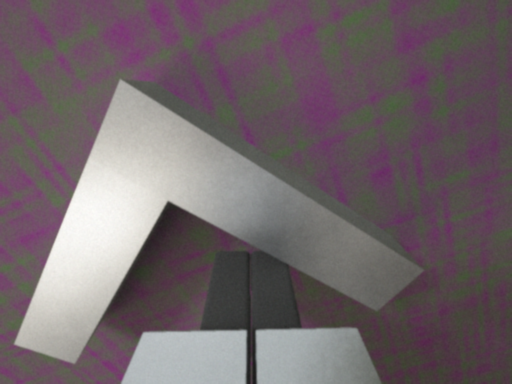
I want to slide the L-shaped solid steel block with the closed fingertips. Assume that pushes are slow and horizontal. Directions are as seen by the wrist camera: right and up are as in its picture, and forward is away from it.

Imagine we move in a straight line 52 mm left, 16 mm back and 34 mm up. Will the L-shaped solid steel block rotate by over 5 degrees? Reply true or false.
false
